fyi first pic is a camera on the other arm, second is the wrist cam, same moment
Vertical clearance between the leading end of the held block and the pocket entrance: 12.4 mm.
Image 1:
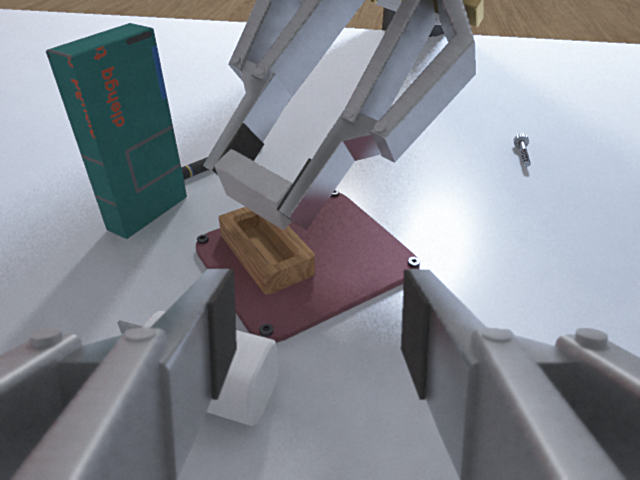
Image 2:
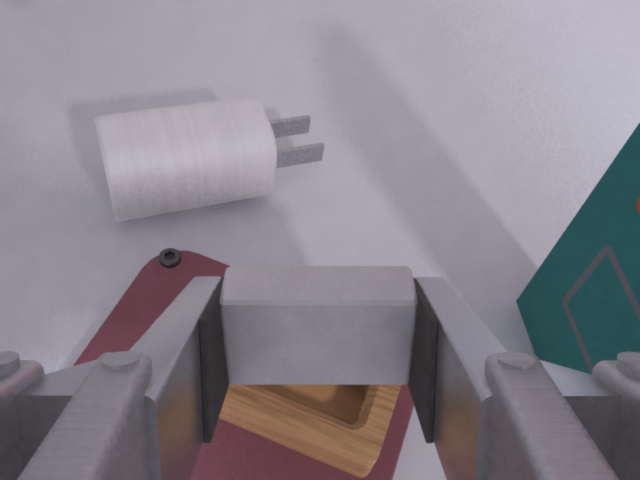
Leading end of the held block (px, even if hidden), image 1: (262, 203)
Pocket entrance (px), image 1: (264, 234)
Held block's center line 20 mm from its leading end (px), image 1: (253, 176)
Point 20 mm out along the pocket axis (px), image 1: (261, 199)
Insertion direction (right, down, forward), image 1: [-0.01, 0.77, 0.63]
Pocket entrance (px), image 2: (289, 367)
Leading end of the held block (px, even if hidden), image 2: (318, 365)
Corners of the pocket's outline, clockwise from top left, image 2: (227, 316), (373, 374), (356, 423), (202, 359)
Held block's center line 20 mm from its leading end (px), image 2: (318, 290)
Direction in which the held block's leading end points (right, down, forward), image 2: [0.00, 0.83, 0.56]
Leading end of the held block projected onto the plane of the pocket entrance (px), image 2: (311, 390)
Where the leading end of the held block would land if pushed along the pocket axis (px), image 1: (263, 225)
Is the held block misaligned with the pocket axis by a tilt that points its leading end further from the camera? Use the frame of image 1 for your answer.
Yes
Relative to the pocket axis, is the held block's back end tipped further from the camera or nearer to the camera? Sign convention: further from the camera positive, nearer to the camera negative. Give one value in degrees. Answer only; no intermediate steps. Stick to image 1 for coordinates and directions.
-17.8
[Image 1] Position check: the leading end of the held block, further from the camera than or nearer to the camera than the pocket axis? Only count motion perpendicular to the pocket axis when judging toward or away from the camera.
Further
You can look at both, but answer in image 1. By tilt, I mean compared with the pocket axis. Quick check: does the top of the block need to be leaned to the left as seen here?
No.
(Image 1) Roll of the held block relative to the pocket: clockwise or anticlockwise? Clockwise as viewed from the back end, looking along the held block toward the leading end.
Anticlockwise
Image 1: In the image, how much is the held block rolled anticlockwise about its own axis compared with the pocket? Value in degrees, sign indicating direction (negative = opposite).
19.5
